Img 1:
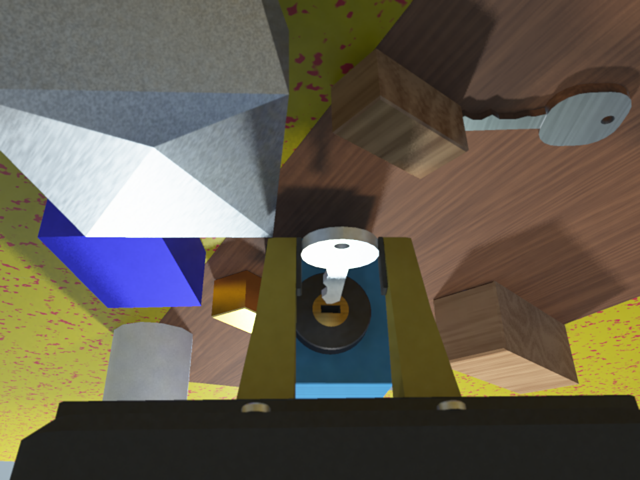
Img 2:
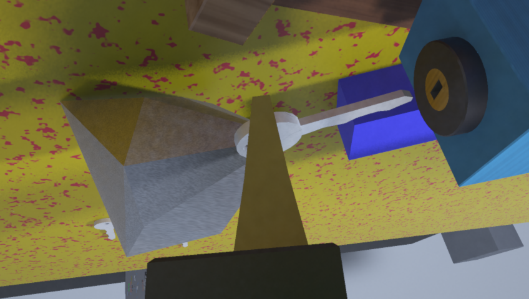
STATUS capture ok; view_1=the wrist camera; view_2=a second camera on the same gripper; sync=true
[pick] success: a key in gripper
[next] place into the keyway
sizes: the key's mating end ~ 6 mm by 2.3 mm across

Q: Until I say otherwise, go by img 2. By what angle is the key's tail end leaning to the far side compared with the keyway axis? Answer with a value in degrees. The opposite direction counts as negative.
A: -0.8
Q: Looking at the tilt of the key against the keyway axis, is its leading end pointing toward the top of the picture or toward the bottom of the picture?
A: Up
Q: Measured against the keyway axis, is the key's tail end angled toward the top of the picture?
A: No
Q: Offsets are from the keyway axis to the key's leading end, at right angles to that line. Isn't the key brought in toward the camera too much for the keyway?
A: No
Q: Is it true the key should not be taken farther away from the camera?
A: Yes
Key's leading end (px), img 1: [329, 300]
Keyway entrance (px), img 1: [330, 309]
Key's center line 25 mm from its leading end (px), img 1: [334, 272]
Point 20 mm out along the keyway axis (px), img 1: [336, 284]
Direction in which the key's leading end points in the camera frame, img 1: [-0.05, 0.40, 0.91]
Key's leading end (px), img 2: [410, 95]
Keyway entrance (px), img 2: [436, 89]
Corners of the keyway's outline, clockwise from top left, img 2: [438, 78], [442, 87], [434, 100], [430, 92]
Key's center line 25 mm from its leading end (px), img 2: [326, 119]
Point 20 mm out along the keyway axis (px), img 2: [367, 103]
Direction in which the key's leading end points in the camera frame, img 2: [0.96, -0.28, 0.05]
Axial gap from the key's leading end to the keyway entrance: 7 mm
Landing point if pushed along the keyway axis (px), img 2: [434, 91]
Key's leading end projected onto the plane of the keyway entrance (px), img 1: [327, 308]
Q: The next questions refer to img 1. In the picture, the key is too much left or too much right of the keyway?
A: Too much left
